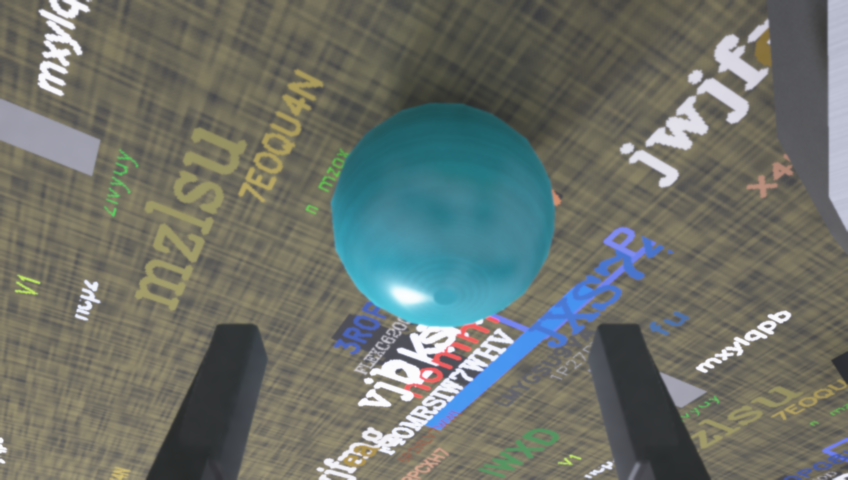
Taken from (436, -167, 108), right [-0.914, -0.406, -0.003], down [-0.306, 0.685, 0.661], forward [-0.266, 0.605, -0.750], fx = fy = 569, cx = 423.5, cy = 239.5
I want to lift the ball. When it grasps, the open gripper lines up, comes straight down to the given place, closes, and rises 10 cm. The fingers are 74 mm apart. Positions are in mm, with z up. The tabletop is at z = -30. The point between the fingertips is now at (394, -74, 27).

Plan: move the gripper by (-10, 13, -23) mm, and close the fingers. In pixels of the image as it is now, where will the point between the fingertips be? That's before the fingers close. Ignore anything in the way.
(439, 312)

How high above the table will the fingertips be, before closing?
34 mm

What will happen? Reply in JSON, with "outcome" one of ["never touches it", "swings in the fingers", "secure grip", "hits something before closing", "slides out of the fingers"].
{"outcome": "slides out of the fingers"}
